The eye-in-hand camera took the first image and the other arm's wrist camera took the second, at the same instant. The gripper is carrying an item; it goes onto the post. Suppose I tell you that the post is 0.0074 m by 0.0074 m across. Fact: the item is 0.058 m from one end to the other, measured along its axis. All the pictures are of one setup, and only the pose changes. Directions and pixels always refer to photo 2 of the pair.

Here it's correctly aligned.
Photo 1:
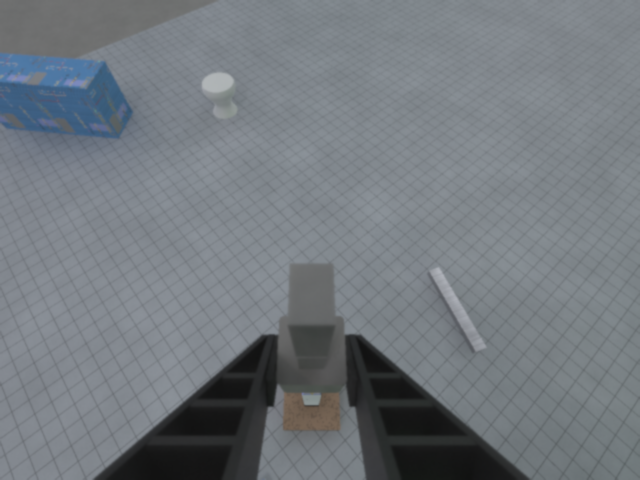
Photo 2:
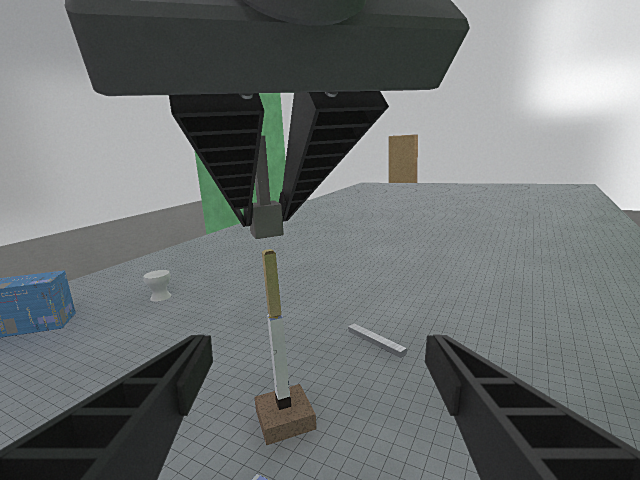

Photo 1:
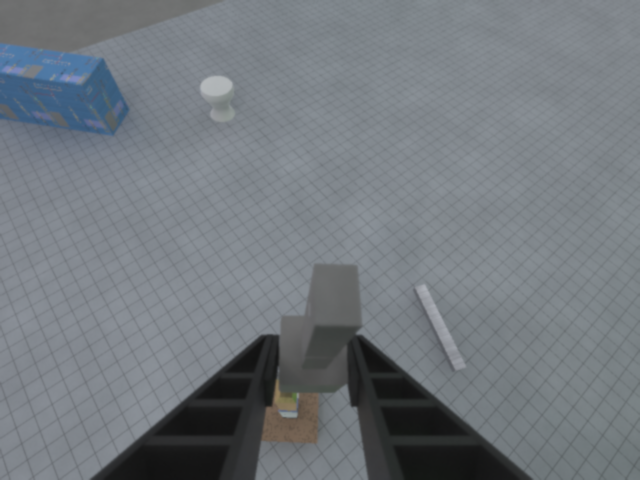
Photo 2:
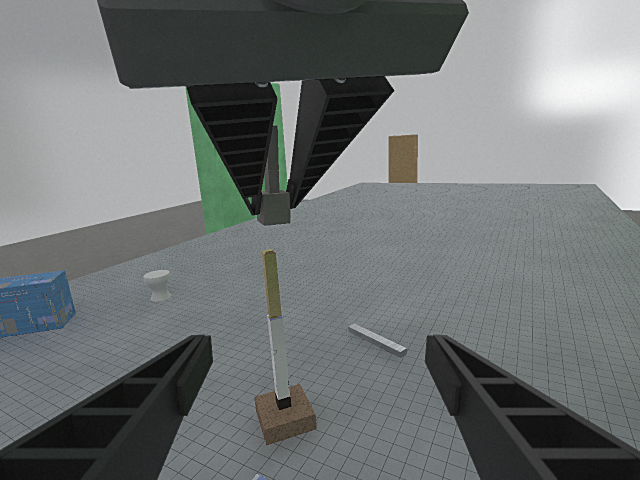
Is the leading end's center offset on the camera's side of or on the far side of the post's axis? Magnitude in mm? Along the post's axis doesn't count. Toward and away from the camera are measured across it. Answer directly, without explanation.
Far side, 8.1 mm
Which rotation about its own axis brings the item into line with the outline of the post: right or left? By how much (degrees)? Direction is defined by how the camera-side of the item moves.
Left, 2.6°
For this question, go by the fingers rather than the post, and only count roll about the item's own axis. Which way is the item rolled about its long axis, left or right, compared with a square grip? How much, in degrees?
Right, 0.3°
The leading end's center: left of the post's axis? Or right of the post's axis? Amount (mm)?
Right, 4.9 mm
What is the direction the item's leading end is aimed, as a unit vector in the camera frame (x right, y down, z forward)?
[0.01, 0.97, 0.25]

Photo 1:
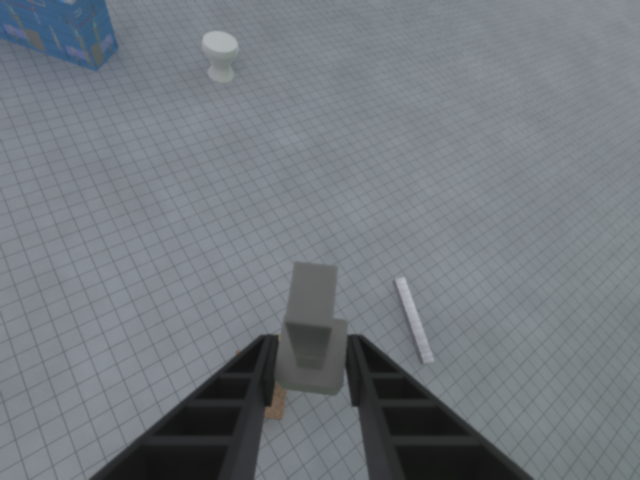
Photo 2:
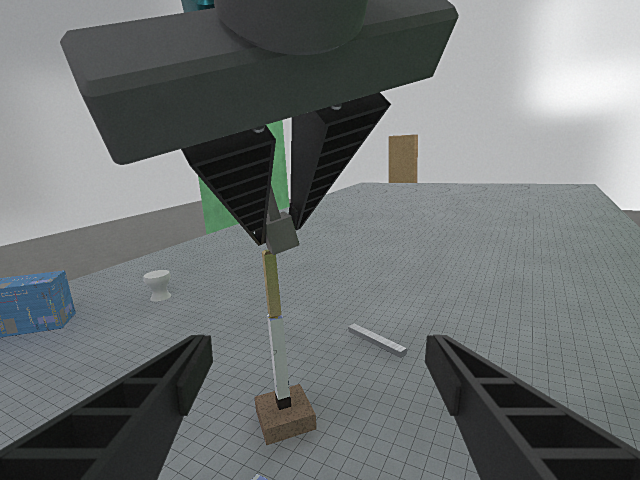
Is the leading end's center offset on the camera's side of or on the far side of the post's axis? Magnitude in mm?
Camera's side, 2.0 mm
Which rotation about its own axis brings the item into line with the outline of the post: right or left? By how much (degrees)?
Right, 0.4°
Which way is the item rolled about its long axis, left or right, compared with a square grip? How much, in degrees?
Left, 7.0°
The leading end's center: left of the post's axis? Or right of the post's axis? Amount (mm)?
Right, 9.3 mm
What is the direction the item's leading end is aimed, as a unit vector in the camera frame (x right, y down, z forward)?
[0.25, 0.91, 0.33]

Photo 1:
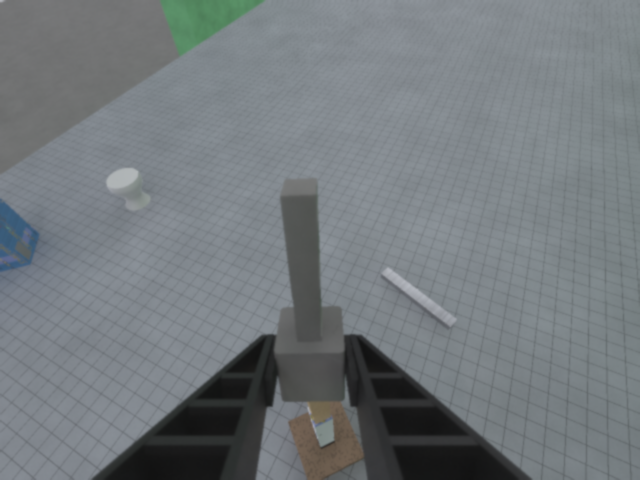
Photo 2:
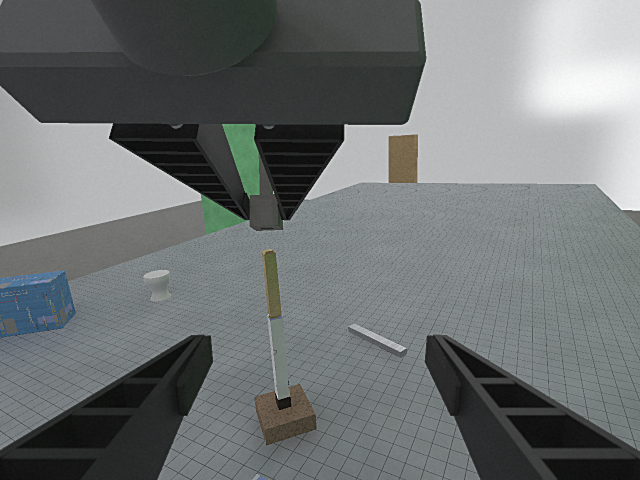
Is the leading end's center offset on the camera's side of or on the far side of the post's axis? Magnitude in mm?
Camera's side, 2.0 mm
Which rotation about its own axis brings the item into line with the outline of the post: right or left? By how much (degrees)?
Right, 23.0°
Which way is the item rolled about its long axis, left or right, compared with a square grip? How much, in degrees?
Left, 1.6°
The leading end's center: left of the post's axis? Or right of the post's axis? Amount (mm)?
Right, 0.4 mm
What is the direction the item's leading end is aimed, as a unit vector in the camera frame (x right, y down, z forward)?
[0.03, 0.99, -0.12]

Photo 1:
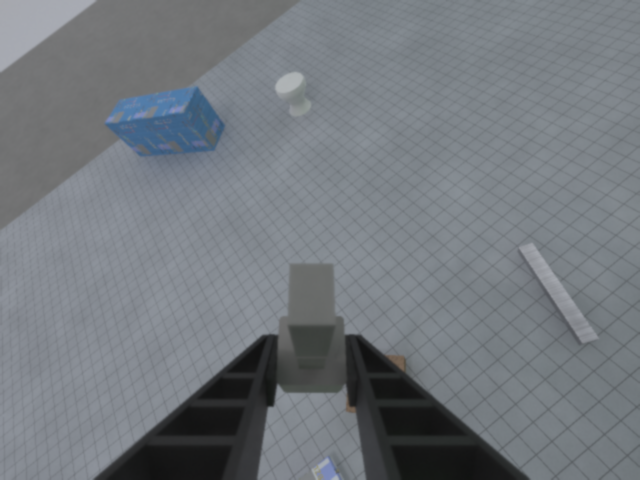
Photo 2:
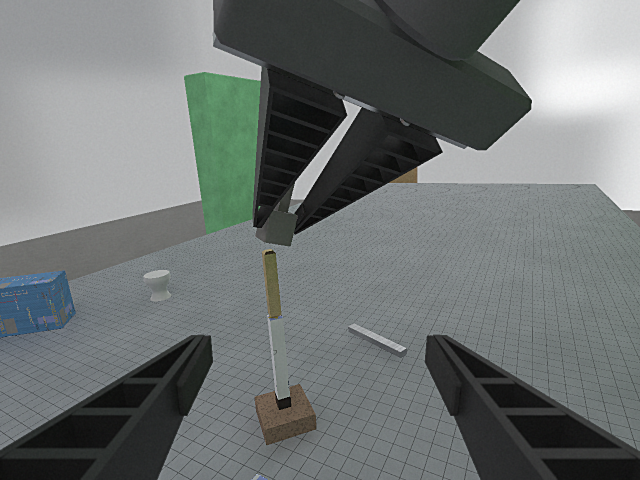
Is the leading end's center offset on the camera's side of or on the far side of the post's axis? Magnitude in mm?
Camera's side, 7.5 mm
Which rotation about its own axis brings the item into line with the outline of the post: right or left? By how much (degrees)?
Left, 6.6°
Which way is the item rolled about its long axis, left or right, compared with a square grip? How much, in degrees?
0.0°
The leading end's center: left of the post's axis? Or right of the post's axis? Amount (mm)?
Right, 3.0 mm
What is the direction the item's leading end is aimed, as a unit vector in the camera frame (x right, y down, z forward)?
[-0.24, 0.96, 0.12]

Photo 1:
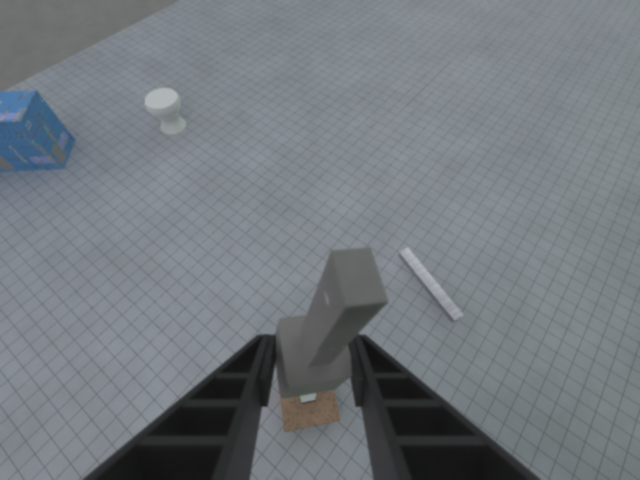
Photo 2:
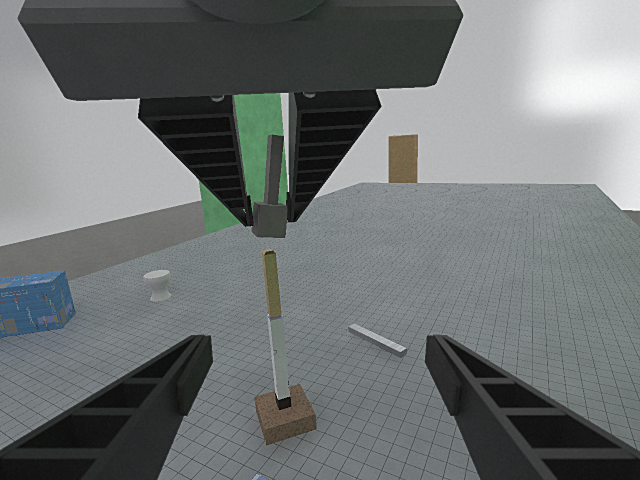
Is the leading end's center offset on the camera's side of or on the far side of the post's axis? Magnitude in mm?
Camera's side, 3.8 mm
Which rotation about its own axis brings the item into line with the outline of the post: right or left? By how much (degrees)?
Left, 0.4°
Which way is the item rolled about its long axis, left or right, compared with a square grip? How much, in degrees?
Right, 11.2°
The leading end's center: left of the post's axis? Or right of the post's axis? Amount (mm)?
Right, 0.7 mm
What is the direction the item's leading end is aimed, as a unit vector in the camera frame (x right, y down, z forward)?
[-0.10, 0.98, 0.18]
